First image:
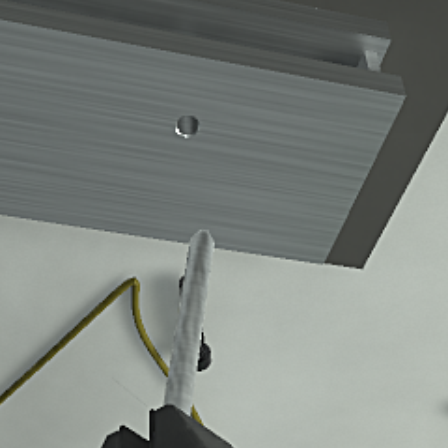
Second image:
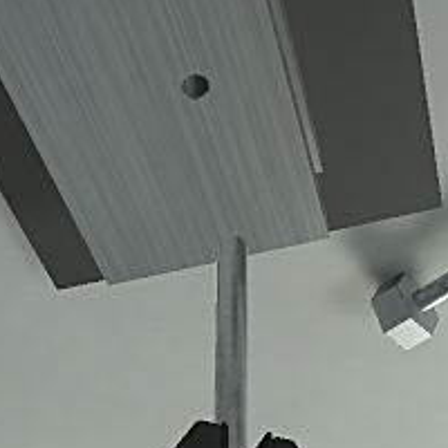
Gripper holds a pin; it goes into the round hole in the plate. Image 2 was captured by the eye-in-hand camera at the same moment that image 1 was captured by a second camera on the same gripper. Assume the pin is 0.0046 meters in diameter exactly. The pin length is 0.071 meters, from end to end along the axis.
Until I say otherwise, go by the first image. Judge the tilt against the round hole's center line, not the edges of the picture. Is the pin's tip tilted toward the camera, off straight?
No.
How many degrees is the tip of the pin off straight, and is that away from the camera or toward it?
3°, away from the camera
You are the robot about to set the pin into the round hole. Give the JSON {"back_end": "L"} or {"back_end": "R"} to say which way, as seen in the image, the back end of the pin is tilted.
{"back_end": "L"}
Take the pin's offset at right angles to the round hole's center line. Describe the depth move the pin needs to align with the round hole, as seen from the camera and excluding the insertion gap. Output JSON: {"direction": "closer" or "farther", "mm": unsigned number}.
{"direction": "farther", "mm": 5.7}
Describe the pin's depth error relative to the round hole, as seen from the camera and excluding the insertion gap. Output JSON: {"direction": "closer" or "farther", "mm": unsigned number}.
{"direction": "closer", "mm": 5.7}
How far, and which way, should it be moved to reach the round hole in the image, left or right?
2.3 mm left
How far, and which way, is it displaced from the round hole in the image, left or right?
2.3 mm right
